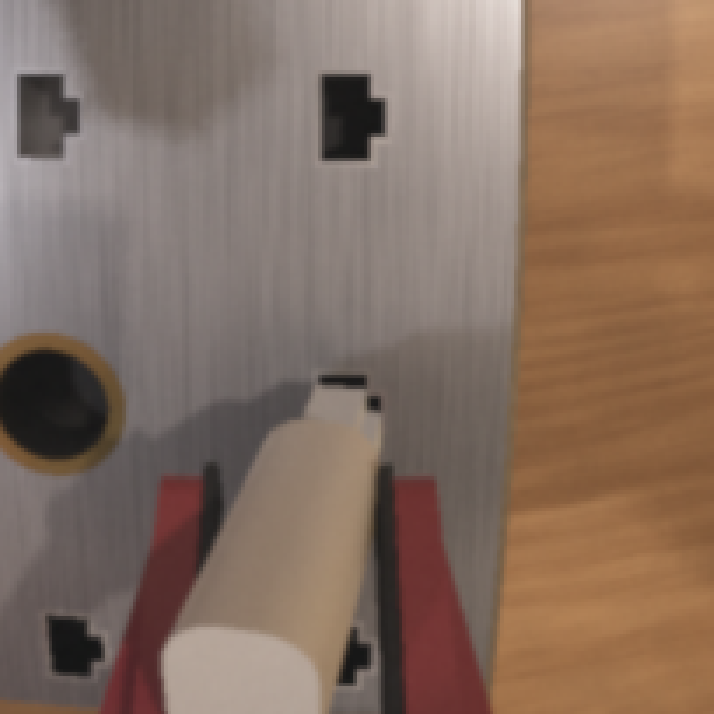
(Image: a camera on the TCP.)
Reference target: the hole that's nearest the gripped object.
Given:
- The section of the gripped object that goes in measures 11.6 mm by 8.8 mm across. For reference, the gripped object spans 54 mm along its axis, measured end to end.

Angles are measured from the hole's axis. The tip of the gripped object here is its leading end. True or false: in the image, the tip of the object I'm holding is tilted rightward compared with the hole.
True
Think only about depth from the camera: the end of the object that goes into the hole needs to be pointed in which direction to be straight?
Away from the camera
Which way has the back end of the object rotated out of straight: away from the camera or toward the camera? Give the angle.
Away from the camera, 6°
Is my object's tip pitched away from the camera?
No.
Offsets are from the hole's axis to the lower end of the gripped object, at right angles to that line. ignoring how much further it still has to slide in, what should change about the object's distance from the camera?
make it farther
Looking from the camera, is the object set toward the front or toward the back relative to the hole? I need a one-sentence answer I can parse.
It is set toward the front.
